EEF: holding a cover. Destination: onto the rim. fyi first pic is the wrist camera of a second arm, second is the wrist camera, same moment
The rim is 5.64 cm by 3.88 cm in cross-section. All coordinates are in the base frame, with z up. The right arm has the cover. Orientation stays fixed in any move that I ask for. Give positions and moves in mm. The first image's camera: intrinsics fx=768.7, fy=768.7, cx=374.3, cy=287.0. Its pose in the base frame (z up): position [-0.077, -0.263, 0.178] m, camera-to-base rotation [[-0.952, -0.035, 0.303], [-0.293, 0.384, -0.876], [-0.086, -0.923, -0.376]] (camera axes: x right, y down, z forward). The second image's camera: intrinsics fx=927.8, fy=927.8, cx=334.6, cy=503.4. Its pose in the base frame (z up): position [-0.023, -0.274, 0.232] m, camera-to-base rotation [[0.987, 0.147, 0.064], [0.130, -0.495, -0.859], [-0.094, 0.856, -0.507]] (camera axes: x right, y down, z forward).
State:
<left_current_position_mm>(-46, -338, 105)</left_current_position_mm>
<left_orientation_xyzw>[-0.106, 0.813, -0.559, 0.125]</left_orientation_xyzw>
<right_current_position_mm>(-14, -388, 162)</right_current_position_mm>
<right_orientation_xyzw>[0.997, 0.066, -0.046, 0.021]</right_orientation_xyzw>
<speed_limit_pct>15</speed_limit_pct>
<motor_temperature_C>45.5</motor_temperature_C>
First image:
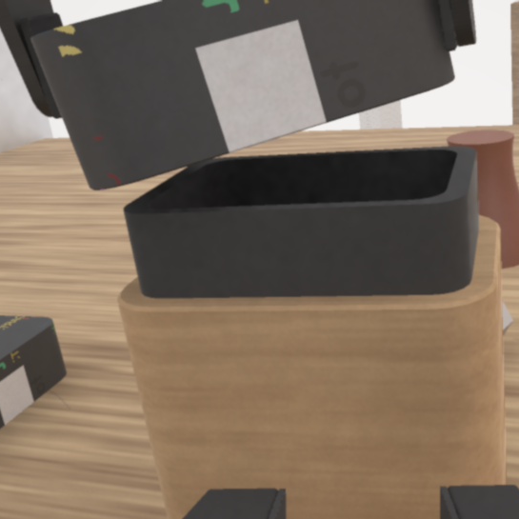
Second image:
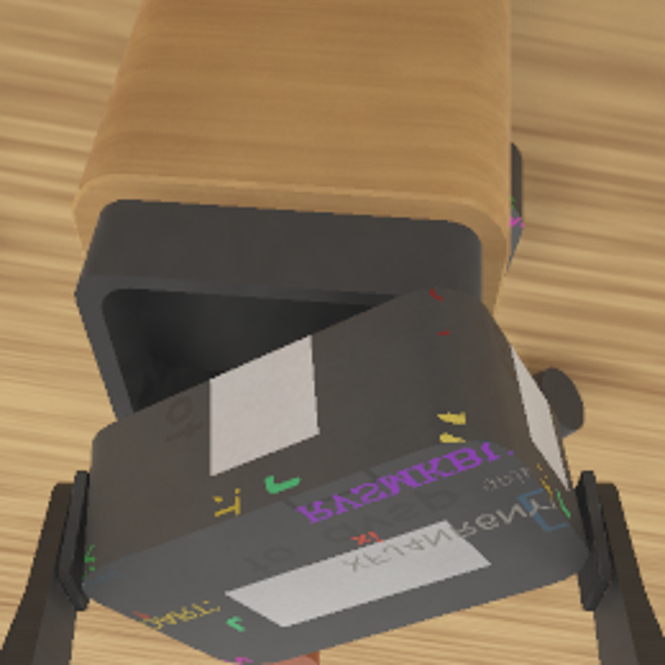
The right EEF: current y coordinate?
-388 mm
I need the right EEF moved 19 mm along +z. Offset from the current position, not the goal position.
(0, 0, 19)
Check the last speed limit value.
15%
